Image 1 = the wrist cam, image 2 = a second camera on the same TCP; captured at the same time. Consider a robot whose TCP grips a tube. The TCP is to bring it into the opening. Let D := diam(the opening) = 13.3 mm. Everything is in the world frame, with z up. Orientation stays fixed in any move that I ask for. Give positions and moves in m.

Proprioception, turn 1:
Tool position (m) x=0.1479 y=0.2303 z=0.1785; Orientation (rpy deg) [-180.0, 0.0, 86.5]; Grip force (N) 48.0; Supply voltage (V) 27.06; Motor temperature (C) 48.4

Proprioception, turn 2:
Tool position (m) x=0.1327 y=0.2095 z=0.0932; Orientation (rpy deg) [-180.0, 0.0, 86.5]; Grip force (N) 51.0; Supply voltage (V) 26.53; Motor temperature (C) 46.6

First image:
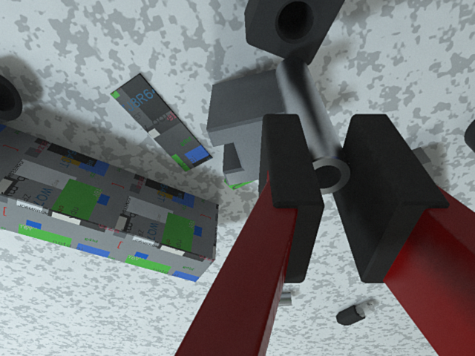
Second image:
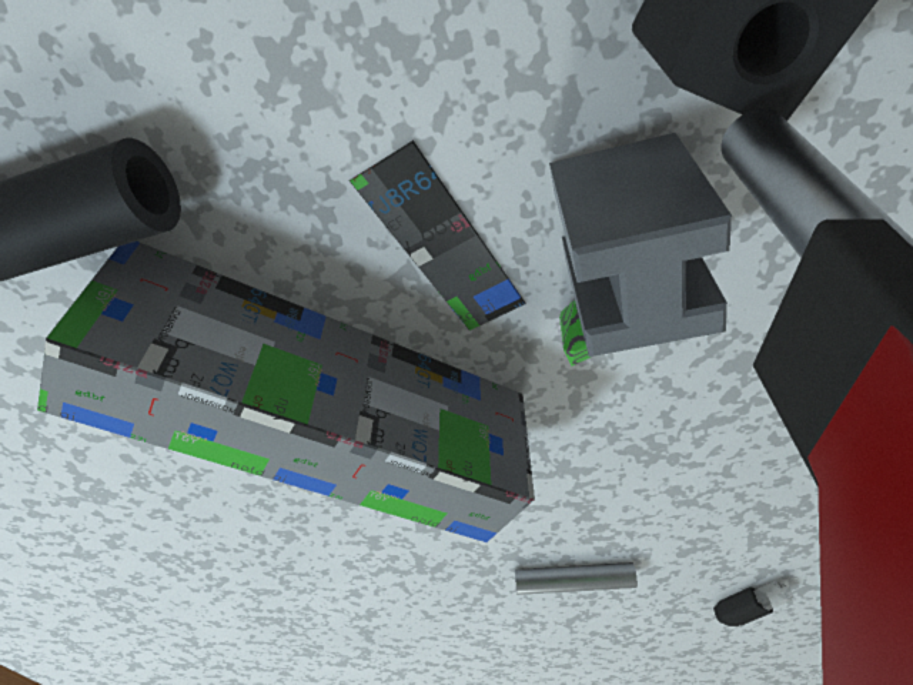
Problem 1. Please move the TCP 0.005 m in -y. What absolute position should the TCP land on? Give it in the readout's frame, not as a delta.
x=0.1327 y=0.2045 z=0.0932
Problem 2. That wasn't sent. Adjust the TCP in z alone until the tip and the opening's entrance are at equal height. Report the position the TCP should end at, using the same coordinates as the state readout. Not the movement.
x=0.1327 y=0.2095 z=0.0887
